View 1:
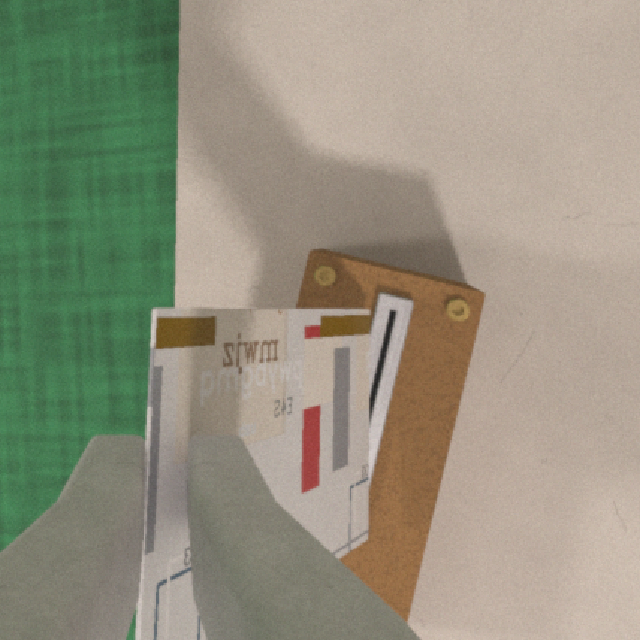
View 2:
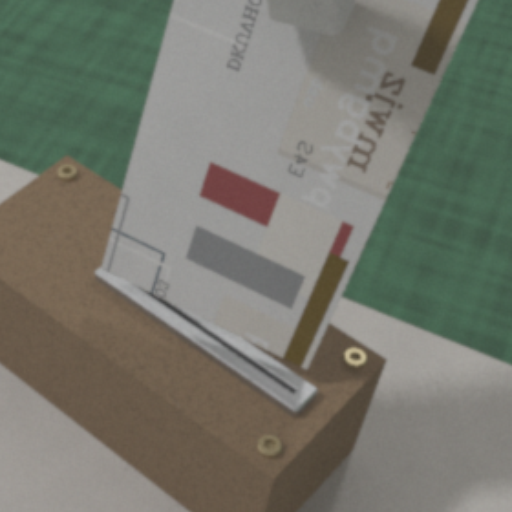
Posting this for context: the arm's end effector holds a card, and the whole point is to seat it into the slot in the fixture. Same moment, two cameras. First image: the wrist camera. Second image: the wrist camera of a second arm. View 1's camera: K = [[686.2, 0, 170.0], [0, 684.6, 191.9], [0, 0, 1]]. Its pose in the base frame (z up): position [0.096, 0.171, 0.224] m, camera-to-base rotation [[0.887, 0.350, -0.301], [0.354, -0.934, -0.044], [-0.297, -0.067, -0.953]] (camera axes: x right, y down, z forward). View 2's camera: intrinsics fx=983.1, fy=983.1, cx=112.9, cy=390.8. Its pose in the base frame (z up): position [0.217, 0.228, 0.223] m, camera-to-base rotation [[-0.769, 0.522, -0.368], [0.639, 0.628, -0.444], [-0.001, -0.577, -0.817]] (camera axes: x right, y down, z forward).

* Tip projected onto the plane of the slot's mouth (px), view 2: (200, 326)
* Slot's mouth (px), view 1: (368, 417)
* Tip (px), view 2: (201, 317)
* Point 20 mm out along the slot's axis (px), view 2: (208, 269)
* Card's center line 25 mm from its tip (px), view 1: (323, 435)
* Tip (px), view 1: (367, 421)
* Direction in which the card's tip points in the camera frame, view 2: [-0.23, 0.75, 0.61]
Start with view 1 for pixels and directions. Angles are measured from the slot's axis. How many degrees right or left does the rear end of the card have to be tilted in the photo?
20° right.
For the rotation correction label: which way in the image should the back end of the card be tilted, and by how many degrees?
Right, 20°
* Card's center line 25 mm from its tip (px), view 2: (235, 225)
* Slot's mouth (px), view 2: (201, 327)
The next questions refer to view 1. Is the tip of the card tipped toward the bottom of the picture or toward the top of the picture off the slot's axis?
Down
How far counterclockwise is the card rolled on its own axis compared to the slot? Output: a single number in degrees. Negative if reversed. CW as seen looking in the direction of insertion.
+13
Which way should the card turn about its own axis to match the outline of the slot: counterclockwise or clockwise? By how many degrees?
13° clockwise
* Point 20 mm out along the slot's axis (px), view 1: (366, 439)
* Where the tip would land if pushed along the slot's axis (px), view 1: (368, 417)
